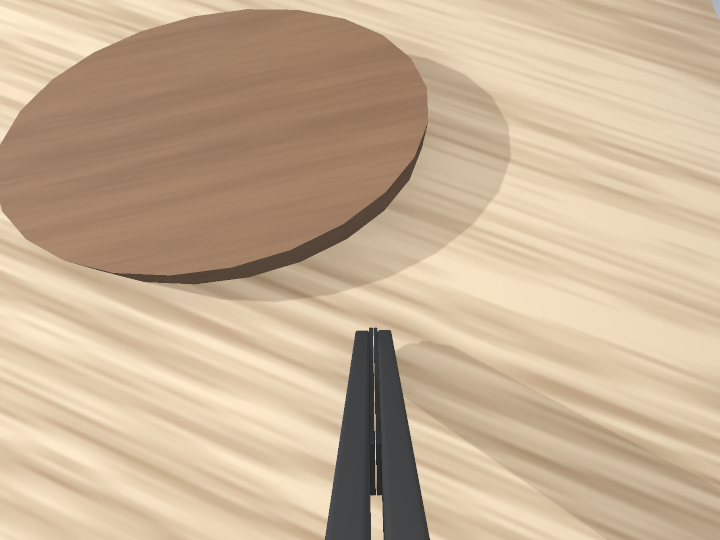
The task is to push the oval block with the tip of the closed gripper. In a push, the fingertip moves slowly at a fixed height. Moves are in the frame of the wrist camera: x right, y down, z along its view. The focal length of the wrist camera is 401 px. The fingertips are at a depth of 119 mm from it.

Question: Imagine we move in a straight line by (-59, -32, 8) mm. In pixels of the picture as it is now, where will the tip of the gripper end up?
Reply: (186, 241)

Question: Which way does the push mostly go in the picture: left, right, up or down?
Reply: left

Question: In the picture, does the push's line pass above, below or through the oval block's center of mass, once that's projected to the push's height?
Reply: Below it

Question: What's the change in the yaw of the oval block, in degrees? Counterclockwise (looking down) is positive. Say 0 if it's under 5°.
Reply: -20
